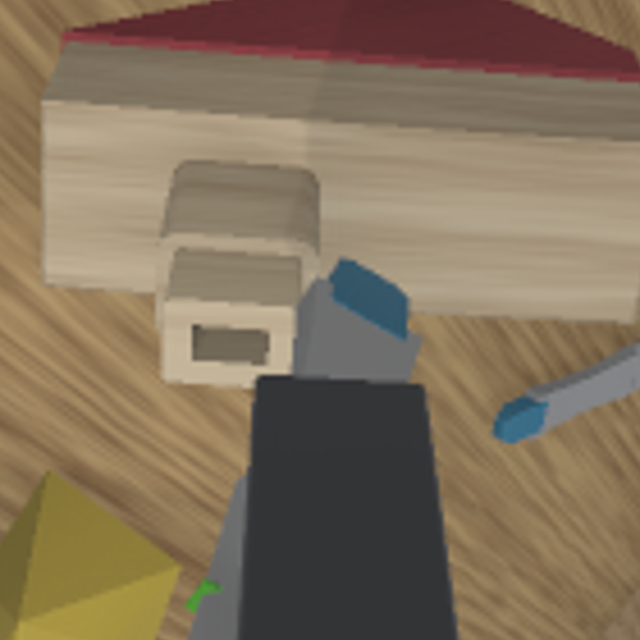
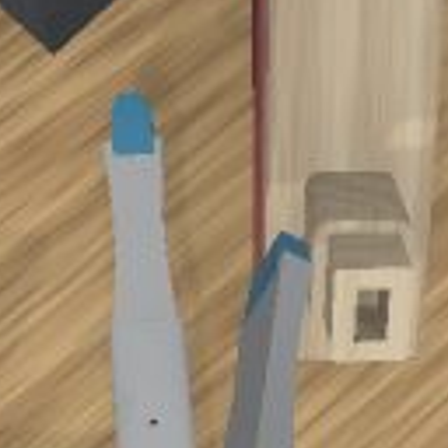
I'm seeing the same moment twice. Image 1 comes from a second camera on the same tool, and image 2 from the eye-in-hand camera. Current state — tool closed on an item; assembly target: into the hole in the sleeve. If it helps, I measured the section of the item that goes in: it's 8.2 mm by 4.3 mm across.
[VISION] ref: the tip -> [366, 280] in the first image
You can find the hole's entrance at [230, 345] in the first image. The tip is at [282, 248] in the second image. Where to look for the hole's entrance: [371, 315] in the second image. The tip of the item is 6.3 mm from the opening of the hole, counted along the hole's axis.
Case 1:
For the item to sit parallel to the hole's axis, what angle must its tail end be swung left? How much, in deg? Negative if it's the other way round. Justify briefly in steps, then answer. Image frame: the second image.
Tip at [282, 248]
30 mm back along its center line: [262, 394]
If it were straight, that would be at [296, 370]
The difference has a component of 38.4 px left
At about 9.37 px/mm, that's 38.4 / 9.37 = 4.1 mm
Its tail end leans asin(4.1 / 30) = 8° that way, so its tip points right
Answer: -8
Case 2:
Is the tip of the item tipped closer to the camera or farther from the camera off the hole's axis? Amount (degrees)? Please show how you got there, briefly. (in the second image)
Tip at [282, 248]
30 mm back along its center line: [262, 394]
If it were straight, that would be at [296, 370]
The difference has a component of 19.7 px farther from the camera
At about 7.84 px/mm, that's 19.7 / 7.84 = 2.5 mm
Its tail end leans asin(2.5 / 30) = 5° that way, so its tip points closer to the camera
Answer: Closer, 5°
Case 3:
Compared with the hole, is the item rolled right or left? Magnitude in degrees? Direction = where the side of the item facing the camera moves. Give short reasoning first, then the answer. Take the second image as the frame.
Across its tip, its midline runs from [274, 244] to [291, 251]
Matched to the hole, that would run from [273, 247] to [292, 248]
So it's rolled about 26° right
Answer: Right, 26°
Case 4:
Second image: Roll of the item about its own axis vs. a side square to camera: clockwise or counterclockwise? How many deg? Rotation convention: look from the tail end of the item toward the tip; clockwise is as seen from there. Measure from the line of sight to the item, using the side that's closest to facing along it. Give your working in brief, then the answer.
Across its tip, its midline runs from [274, 244] to [291, 251]
Square to the camera, that would run from [273, 246] to [292, 249]
So it's rolled about 20° clockwise
Answer: Clockwise, 20°
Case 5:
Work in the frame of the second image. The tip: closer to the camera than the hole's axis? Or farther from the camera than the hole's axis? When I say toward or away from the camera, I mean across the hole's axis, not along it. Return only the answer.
Closer
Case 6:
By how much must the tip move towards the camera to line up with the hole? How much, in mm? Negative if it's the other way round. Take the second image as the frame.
-16.2
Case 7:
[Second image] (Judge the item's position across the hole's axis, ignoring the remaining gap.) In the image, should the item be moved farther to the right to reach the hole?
Yes
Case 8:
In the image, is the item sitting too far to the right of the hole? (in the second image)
No
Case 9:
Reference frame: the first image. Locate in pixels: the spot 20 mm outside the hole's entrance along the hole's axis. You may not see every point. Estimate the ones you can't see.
[219, 453]
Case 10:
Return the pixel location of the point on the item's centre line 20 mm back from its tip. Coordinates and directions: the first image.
[351, 366]
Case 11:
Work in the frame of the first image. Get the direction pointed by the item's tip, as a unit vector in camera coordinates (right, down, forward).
[0.10, -0.21, 0.97]
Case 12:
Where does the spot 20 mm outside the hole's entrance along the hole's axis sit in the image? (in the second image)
[390, 392]
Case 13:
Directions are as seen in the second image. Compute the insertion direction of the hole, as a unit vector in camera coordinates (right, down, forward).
[0.00, -0.33, 0.94]
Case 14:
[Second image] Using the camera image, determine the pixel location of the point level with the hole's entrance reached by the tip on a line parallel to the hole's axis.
[280, 227]
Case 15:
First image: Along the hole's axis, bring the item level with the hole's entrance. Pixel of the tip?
[365, 251]
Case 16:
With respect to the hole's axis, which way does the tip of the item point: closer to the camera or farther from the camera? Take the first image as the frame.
Farther
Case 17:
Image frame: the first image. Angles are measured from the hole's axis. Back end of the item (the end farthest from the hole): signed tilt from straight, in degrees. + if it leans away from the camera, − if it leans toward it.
-7°
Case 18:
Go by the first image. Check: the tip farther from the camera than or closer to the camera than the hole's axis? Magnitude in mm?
Closer, 12.5 mm
